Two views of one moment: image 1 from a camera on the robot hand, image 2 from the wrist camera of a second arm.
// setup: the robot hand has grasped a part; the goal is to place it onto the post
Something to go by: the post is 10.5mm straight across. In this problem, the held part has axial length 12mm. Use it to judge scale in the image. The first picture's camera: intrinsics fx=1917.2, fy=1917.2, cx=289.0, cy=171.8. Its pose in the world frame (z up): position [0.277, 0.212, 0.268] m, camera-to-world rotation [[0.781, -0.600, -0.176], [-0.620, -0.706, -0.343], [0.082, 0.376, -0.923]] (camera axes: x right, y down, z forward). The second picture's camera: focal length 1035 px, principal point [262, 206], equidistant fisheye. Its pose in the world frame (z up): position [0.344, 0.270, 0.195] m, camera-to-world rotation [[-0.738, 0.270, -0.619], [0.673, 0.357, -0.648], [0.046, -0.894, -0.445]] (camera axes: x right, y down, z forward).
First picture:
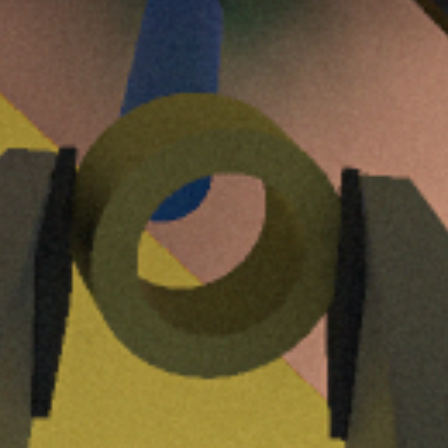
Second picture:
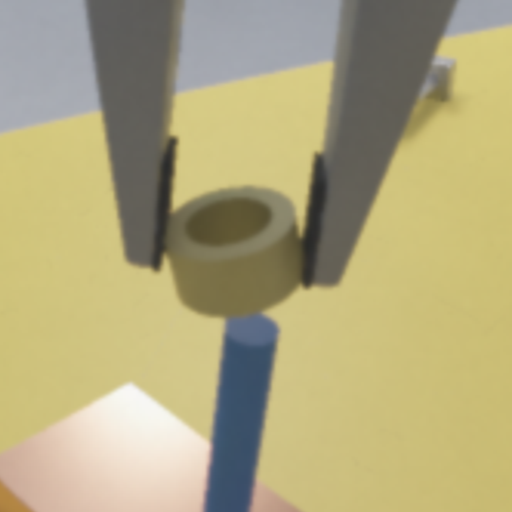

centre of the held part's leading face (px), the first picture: [187, 211]
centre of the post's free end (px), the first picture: [159, 173]
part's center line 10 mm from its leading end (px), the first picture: [214, 247]
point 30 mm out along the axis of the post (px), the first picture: [142, 283]
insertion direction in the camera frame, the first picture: [-0.02, -0.31, 0.95]
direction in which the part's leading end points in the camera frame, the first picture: [-0.29, -0.30, 0.91]
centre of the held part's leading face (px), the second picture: [240, 278]
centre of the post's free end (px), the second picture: [252, 328]
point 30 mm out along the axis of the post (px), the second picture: [271, 187]
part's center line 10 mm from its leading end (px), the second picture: [230, 232]
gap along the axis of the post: 10.6 mm
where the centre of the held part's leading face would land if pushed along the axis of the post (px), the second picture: [234, 325]
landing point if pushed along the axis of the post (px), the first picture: [191, 176]

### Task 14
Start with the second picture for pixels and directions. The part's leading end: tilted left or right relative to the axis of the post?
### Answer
right

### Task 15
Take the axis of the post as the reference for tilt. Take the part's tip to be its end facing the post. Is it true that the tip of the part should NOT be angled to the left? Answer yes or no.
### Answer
no

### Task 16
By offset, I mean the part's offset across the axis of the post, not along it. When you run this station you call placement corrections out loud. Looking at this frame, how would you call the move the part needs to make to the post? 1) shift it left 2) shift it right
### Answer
2

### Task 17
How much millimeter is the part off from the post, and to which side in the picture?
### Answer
3.2 mm to the left

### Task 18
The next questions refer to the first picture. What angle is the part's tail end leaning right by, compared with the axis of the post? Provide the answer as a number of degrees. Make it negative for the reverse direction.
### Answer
16
